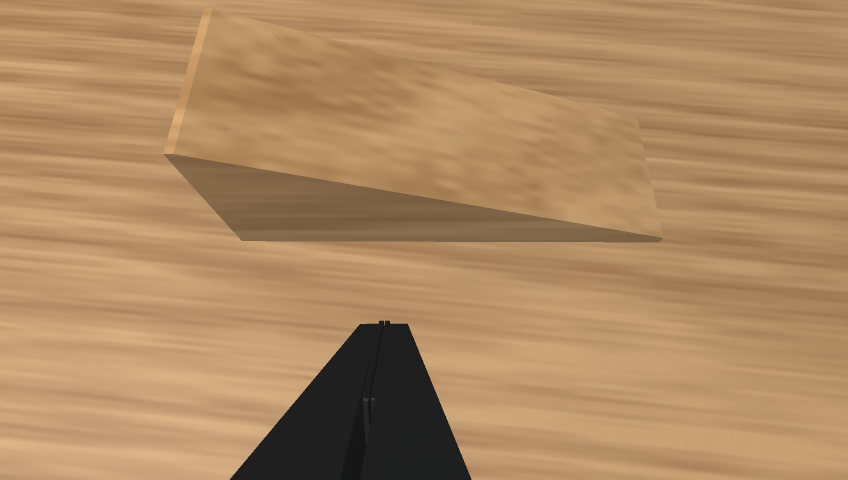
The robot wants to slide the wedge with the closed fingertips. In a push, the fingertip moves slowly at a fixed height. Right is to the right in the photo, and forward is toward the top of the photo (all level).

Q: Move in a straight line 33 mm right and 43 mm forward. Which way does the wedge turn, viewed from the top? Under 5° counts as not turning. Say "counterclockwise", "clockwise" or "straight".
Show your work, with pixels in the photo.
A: The push goes from (386, 354) to (517, 186).
In the photo, it goes mostly up.
The center of mass is at (386, 150). Projected to the push's height, it's at (387, 154).
The push's line passes right of the center of mass.
Pushing up, right of the center of mass, turns it counterclockwise.
Answer: counterclockwise

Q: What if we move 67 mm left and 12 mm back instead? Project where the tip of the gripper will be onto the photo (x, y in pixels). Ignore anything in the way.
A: (74, 409)

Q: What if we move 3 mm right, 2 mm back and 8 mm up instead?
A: (399, 358)

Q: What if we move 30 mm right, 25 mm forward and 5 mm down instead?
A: (507, 258)

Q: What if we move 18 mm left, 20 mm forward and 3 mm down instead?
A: (318, 276)
